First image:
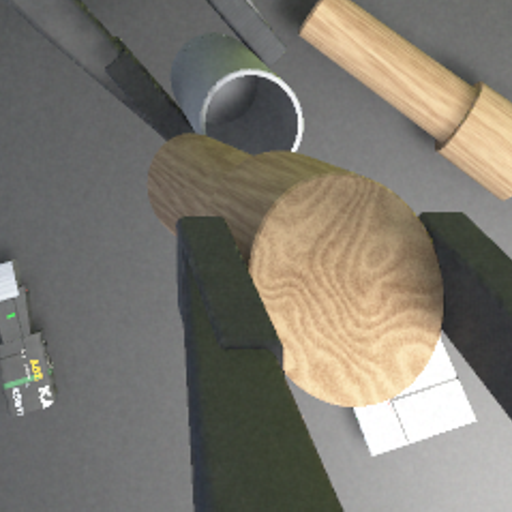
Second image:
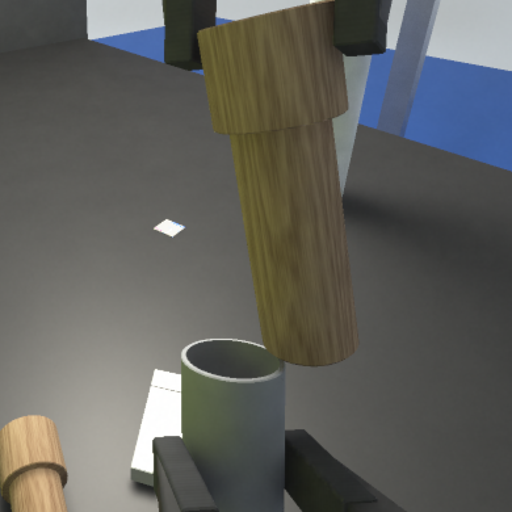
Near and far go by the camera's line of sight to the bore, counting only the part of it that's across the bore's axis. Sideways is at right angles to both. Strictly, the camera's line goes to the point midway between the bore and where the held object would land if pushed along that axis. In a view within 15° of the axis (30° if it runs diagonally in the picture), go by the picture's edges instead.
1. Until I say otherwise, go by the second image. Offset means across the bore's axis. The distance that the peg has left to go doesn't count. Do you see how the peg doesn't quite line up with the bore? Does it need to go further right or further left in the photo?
It needs to go further left.
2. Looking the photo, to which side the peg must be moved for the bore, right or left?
Left
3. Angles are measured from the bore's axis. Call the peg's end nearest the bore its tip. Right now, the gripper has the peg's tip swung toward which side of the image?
Right
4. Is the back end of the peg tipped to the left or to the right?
left
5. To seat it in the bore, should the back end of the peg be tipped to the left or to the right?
right
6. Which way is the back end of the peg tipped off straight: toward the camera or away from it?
The back end is tipped toward the camera.
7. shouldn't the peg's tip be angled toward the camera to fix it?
yes
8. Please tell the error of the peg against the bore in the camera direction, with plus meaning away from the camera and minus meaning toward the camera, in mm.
+9 mm
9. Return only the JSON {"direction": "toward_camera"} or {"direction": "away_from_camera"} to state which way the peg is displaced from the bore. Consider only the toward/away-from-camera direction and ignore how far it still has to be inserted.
{"direction": "away_from_camera"}
